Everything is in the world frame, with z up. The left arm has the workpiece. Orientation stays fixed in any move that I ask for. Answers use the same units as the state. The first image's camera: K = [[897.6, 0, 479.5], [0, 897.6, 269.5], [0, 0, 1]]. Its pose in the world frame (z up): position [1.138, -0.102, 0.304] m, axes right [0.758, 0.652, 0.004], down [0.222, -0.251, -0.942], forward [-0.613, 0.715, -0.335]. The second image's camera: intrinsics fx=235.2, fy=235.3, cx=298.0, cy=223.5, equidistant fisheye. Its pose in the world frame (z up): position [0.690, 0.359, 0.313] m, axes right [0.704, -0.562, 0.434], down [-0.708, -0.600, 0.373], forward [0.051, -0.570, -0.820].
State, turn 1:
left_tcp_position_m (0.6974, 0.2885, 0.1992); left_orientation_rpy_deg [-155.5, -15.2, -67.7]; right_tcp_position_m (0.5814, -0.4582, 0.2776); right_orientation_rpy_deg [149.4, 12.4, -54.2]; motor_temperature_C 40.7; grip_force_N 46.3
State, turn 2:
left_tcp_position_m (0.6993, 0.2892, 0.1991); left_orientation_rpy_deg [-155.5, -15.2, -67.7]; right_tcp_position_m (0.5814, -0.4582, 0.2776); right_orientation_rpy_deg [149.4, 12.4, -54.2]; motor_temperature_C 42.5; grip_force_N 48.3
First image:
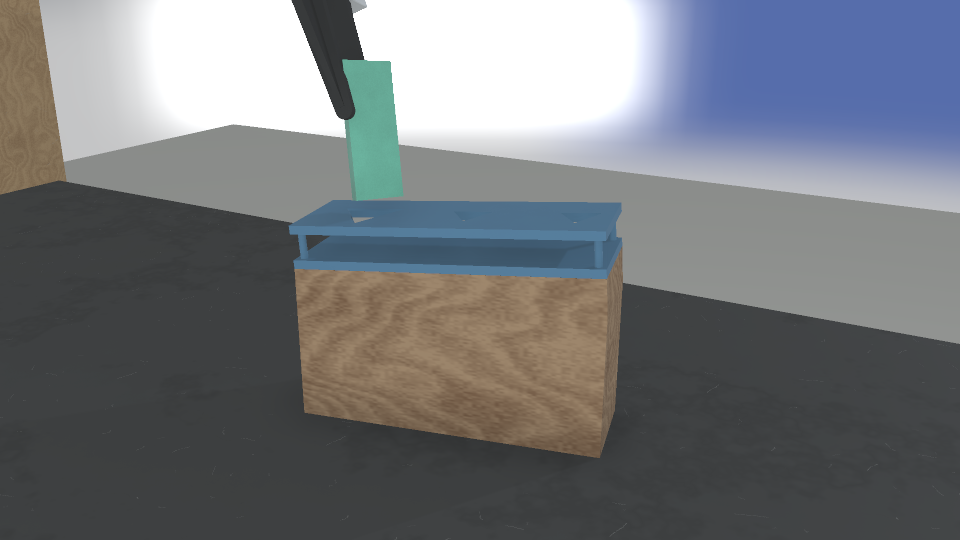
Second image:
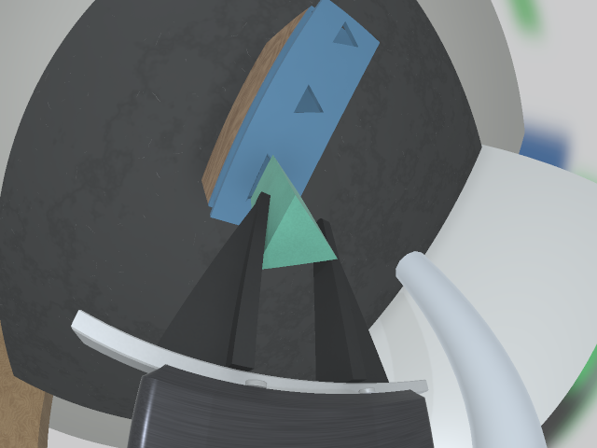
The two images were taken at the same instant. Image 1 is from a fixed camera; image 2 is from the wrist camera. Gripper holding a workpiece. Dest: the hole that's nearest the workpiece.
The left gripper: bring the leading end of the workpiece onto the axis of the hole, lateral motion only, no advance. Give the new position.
(0.6970, 0.2876, 0.1989)
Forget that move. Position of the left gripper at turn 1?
(0.6974, 0.2885, 0.1992)
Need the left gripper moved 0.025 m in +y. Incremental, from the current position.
(0.0000, 0.0250, 0.0000)
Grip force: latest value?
48.3 N
